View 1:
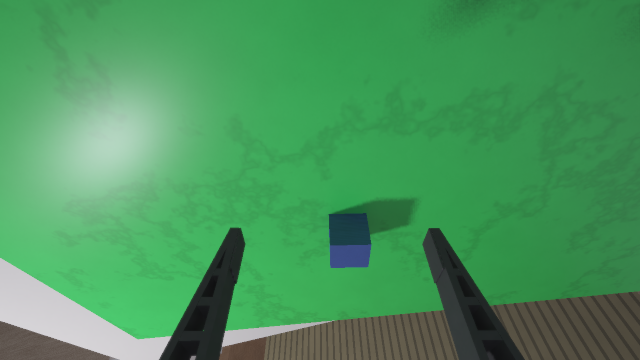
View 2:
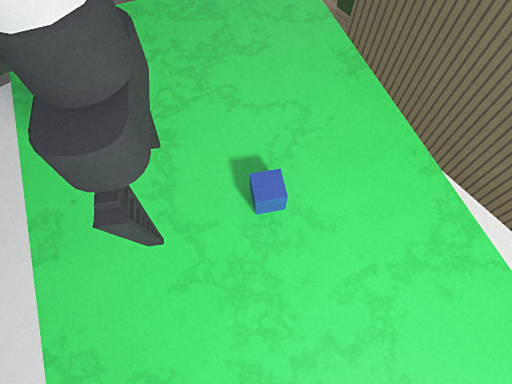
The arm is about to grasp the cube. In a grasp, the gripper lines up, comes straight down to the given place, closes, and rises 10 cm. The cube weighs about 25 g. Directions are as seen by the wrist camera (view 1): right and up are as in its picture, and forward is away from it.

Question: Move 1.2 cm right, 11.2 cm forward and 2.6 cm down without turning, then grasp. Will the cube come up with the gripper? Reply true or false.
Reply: true

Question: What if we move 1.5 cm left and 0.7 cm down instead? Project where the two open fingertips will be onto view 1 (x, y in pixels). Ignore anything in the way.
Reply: (207, 253) and (389, 253)

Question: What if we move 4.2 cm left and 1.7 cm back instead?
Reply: (117, 244) and (327, 244)

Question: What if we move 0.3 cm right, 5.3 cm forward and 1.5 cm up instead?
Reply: (271, 193) and (399, 193)

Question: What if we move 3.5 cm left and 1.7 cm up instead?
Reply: (161, 195) and (343, 195)
